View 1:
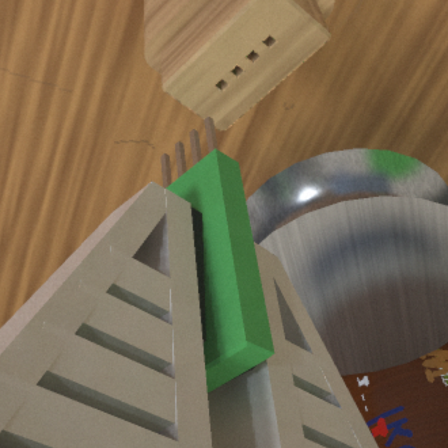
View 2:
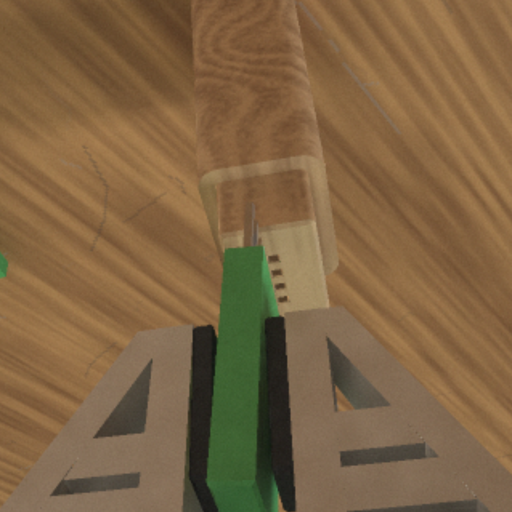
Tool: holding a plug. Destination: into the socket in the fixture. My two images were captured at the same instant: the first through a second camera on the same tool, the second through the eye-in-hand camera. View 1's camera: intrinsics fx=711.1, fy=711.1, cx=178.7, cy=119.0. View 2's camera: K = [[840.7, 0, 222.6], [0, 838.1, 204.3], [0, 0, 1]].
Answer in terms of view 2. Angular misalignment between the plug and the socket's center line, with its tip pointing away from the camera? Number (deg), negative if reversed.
3
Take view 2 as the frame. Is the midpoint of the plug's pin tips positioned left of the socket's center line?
Yes
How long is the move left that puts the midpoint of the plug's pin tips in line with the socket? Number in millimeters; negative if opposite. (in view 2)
-1.8
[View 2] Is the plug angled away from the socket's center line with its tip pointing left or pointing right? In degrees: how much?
Right, 6 deg
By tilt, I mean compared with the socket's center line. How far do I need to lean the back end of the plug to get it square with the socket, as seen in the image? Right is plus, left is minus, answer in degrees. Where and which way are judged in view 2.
6°
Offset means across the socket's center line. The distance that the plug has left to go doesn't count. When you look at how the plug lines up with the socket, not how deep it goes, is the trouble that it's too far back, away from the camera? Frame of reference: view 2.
No
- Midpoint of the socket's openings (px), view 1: [245, 64]
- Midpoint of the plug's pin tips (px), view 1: [186, 138]
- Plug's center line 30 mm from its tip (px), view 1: [214, 377]
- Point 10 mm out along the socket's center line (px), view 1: [256, 116]
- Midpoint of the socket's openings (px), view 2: [278, 280]
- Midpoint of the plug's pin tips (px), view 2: [256, 231]
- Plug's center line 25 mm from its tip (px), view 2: [246, 459]
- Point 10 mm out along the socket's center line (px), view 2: [287, 356]
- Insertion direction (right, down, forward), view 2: [-0.05, -0.73, 0.68]
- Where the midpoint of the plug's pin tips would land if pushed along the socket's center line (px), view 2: [254, 217]
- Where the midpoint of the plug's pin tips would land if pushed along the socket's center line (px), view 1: [185, 128]
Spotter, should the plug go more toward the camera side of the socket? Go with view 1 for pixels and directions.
Yes
